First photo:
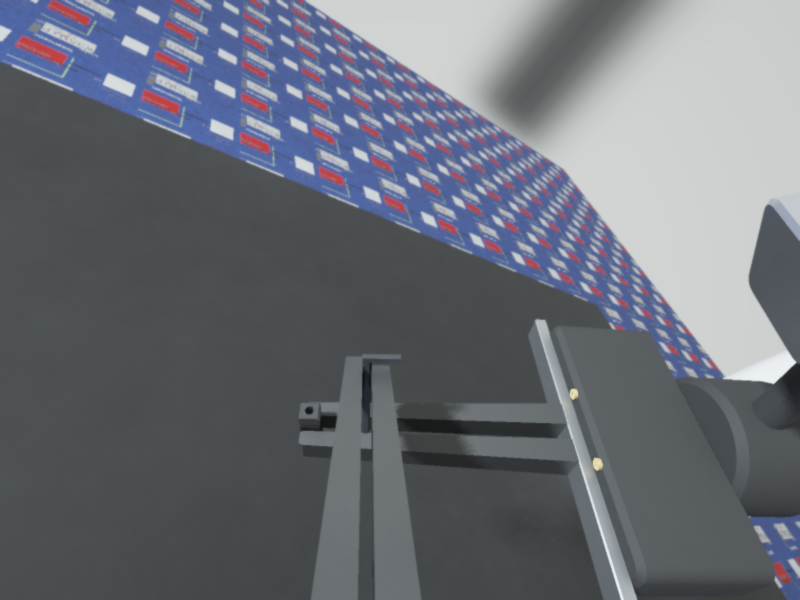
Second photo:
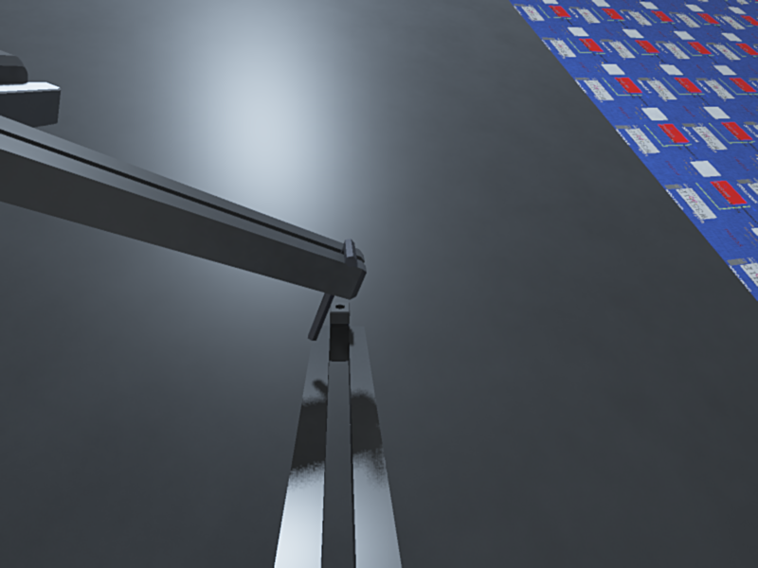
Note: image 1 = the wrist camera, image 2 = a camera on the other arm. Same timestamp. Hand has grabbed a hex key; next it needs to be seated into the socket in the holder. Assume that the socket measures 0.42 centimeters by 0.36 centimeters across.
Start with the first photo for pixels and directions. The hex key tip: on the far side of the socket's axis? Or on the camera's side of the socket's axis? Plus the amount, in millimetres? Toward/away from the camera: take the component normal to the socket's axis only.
Camera's side, 12.1 mm

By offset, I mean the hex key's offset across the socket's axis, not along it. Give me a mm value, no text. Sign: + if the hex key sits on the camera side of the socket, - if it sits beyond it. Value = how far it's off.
12.1

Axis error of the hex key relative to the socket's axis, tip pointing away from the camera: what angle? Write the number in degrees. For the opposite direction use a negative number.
-18.8

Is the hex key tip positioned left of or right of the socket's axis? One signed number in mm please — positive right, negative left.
+21.8

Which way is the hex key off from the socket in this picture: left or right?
right

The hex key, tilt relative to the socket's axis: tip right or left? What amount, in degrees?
Left, 2.0°

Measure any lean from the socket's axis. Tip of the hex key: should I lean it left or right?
Right.

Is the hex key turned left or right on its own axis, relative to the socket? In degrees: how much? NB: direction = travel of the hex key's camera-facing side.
Right, 1.1°
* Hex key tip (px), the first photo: [365, 431]
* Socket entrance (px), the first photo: [309, 410]
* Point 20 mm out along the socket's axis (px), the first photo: [305, 382]
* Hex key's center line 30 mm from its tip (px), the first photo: [367, 369]
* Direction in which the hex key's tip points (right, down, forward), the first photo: [-0.05, 0.89, 0.45]
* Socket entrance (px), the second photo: [339, 306]
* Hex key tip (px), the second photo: [311, 338]
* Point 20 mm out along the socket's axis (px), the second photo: [341, 258]
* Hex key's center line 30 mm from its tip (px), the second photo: [343, 259]
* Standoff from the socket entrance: 0.6 mm
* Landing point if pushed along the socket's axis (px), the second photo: [311, 339]
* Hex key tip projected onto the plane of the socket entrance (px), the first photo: [365, 431]
